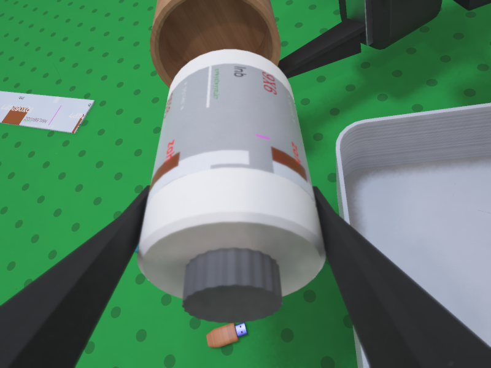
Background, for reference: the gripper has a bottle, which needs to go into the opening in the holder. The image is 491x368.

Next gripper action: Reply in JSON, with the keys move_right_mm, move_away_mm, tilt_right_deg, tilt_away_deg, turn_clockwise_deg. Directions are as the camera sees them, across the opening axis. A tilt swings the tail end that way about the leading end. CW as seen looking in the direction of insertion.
{"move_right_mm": -6.6, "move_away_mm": 0.1, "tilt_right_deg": 2, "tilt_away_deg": 2, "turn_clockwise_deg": 0}
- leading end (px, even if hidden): (231, 105)
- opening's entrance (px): (216, 55)
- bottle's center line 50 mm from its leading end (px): (231, 178)
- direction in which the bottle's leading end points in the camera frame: [-0.03, -0.76, 0.65]
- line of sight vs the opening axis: 31 deg
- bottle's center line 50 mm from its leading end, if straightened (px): (236, 180)
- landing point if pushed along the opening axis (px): (227, 54)
